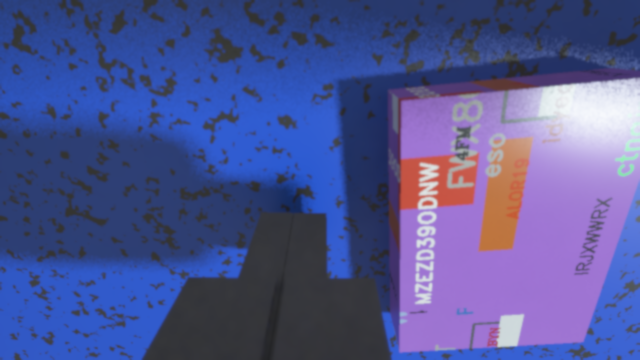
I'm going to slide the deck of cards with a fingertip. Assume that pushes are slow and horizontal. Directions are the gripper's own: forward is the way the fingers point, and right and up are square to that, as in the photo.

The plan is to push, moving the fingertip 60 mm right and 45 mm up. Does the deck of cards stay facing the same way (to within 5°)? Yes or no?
No

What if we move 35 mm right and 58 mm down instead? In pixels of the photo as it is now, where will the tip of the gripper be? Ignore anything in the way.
(382, 352)
